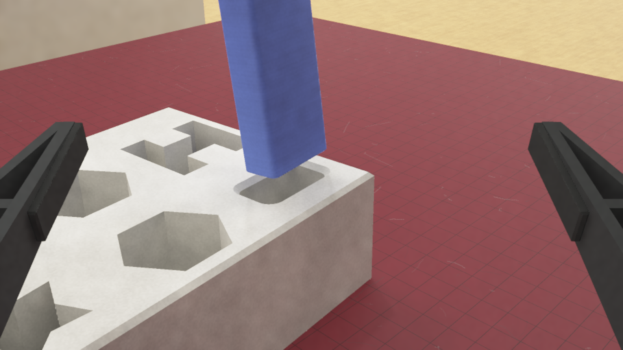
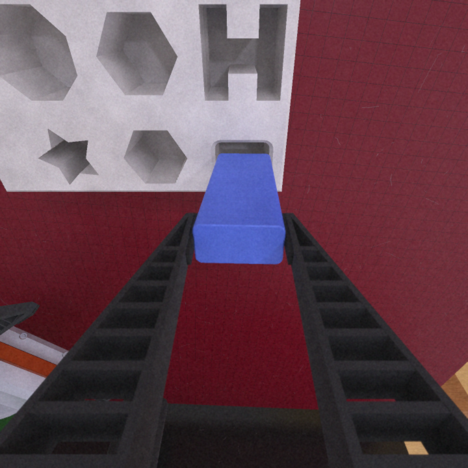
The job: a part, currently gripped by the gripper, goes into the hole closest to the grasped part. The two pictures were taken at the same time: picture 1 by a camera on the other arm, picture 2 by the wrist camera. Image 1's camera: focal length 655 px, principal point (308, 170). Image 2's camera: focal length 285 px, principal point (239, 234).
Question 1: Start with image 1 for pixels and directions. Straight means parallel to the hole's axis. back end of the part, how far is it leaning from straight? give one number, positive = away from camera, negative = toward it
+2°
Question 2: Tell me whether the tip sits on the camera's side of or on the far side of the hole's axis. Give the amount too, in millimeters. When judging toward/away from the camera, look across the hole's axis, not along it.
0.5 mm to the camera's side
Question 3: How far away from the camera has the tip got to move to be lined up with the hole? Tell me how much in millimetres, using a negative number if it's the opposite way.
+0.5
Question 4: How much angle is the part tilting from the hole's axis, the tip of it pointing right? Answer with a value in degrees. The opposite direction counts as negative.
+5
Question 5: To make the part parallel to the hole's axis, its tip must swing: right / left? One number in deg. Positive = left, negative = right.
+5
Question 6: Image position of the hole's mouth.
(282, 179)
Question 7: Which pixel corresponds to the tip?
(287, 159)
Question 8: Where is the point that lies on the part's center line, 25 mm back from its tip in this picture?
(278, 91)
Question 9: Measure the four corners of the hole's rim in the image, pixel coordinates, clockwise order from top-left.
(234, 189), (293, 158), (328, 170), (271, 203)
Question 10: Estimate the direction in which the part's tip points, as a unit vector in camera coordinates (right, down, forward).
[0.11, 0.91, 0.41]
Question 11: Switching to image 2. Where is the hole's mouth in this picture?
(242, 158)
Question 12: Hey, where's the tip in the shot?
(243, 166)
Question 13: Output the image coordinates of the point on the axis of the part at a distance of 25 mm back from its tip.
(242, 183)
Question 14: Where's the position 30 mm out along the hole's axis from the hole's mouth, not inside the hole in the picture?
(242, 181)
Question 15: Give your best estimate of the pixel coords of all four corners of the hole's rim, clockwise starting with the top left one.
(214, 143), (270, 143), (268, 172), (215, 172)
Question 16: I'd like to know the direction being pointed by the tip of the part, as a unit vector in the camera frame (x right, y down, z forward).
[0.03, -0.52, 0.85]
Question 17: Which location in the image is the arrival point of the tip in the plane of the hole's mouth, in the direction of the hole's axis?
(243, 161)
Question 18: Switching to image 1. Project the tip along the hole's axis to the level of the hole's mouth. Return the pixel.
(288, 179)
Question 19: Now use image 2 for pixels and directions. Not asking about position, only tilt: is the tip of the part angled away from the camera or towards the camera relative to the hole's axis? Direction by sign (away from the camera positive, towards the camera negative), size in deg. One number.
+5
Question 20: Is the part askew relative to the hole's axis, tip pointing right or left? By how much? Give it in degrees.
2° right
